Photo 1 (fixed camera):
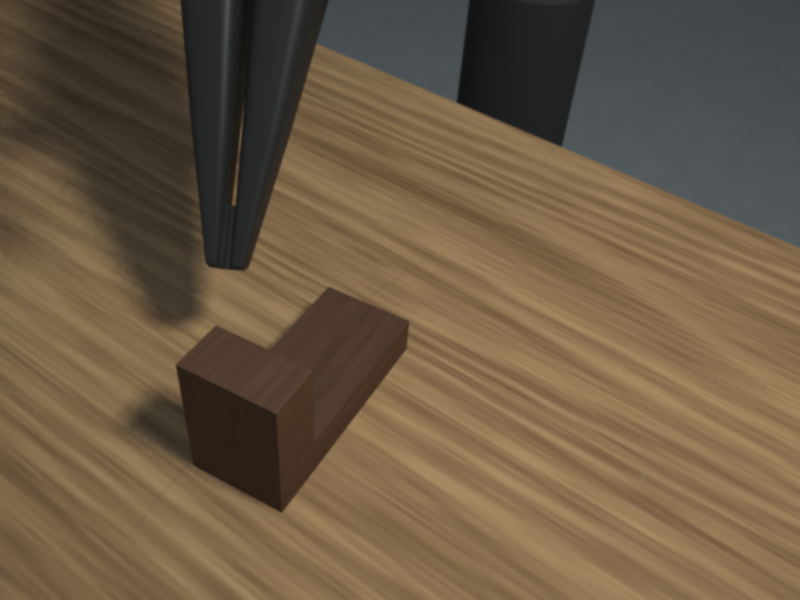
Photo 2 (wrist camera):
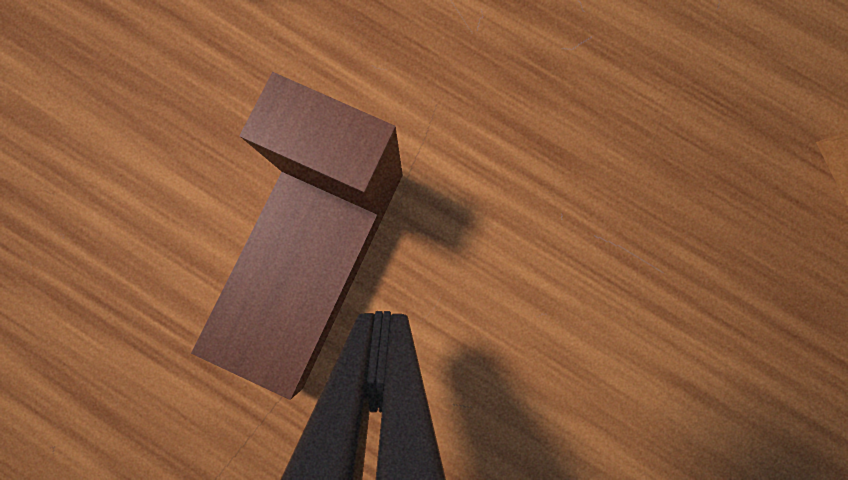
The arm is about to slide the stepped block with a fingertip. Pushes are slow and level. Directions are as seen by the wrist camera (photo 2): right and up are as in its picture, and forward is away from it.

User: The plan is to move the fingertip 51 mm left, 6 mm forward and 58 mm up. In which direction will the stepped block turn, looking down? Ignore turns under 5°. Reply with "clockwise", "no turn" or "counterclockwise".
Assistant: no turn

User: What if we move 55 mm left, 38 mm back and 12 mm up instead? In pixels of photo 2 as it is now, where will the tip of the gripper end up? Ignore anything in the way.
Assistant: (92, 303)

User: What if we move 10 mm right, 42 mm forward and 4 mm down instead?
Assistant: (419, 313)

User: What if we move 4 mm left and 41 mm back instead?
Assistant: (342, 367)

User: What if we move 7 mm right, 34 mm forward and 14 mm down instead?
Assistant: (411, 346)

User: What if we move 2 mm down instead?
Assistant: (384, 333)

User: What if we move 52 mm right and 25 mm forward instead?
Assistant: (541, 312)
